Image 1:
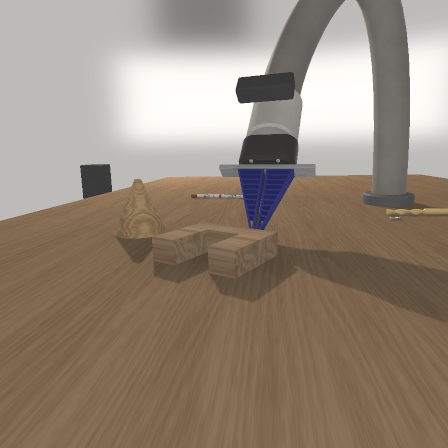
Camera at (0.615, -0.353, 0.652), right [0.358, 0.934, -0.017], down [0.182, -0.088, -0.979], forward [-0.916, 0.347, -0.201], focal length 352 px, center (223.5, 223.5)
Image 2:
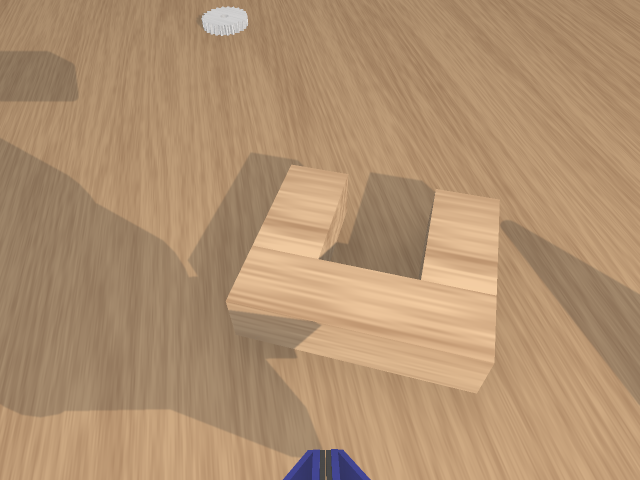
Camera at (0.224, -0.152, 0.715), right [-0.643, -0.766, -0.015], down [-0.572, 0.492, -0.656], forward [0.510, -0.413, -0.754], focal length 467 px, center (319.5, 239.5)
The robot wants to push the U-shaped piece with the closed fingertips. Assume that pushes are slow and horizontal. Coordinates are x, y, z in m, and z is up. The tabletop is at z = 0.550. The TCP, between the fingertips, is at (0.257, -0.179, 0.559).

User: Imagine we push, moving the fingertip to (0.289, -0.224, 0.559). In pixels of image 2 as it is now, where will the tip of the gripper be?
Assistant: (361, 316)

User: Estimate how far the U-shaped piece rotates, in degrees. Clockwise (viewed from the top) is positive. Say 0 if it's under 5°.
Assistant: 0

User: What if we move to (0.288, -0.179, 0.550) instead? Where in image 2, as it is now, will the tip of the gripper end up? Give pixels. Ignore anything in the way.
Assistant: (269, 400)

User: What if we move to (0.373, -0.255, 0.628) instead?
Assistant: (280, 38)

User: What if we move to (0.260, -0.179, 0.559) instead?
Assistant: (320, 457)
